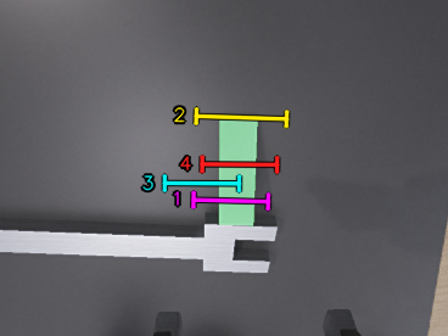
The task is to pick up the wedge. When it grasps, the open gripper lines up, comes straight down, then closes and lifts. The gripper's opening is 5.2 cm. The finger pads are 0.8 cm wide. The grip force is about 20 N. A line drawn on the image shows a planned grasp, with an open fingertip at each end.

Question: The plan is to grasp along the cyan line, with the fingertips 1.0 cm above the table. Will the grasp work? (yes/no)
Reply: no
